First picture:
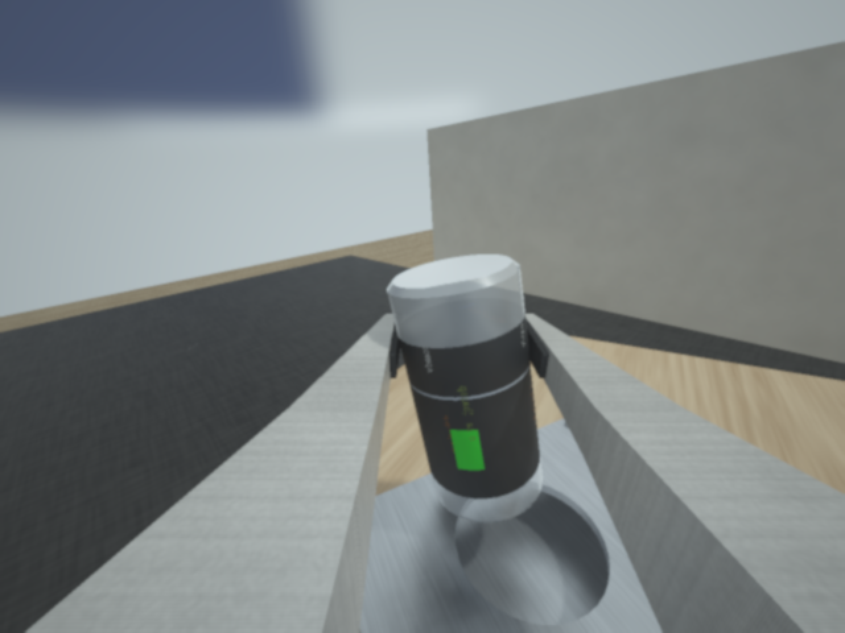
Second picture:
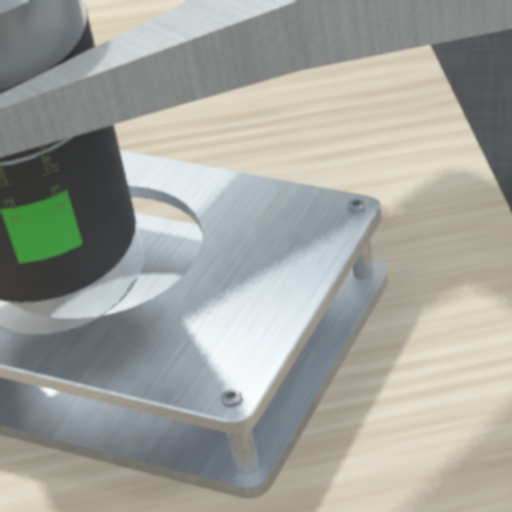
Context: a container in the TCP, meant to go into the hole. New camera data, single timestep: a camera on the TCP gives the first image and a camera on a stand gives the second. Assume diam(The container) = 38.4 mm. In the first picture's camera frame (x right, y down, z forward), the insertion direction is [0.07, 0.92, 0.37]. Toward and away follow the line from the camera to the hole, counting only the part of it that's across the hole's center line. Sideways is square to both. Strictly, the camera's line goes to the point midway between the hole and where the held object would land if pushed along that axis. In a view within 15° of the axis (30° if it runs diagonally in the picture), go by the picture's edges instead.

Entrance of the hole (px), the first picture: (528, 538)
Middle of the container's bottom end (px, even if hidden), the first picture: (486, 479)
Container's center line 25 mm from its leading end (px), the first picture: (476, 421)
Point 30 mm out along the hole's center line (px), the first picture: (532, 468)
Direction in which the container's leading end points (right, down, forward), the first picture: [0.19, 0.93, 0.32]
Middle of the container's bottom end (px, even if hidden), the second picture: (53, 271)
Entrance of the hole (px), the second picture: (97, 247)
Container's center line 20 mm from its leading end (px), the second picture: (31, 202)
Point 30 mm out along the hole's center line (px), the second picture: (65, 137)
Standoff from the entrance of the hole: 9 mm
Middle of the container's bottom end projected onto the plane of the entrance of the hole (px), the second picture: (64, 304)
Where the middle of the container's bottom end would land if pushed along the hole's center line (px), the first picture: (486, 498)

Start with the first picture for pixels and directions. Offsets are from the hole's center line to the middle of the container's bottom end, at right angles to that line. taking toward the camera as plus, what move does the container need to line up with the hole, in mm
+13 mm

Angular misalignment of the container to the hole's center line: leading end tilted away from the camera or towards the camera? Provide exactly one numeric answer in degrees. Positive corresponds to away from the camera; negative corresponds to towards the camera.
-1

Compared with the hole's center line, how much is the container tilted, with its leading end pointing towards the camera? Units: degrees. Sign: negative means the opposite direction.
+1

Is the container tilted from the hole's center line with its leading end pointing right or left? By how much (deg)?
8° right

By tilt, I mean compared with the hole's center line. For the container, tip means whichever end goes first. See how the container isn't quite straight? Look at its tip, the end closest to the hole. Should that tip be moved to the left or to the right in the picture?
Left

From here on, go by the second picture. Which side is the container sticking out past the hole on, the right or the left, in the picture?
left

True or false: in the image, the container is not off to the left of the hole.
False
